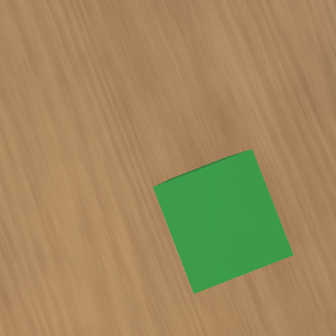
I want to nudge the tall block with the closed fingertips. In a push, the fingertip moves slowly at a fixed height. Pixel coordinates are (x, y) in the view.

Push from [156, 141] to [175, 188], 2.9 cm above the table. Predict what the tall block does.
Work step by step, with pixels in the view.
In the view, it goes mostly down.
The center of mass is at [214, 206].
The push's line passes left of the center of mass.
Pushing down, left of the center of mass, turns it counterclockwise.
Answer: It slides, and turns counterclockwise by about 15° (seen from above).
